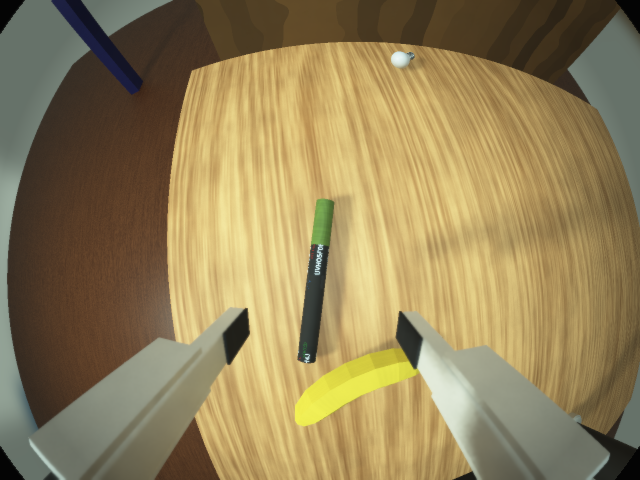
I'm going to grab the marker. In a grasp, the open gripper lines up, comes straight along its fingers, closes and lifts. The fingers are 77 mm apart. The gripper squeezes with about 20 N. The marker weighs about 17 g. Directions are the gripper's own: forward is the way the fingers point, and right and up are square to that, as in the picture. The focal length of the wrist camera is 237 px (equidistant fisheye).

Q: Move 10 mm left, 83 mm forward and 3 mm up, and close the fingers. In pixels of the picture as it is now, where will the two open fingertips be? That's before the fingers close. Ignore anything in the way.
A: [267, 277] and [358, 279]

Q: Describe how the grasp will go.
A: It's held firmly, and lifts cleanly.
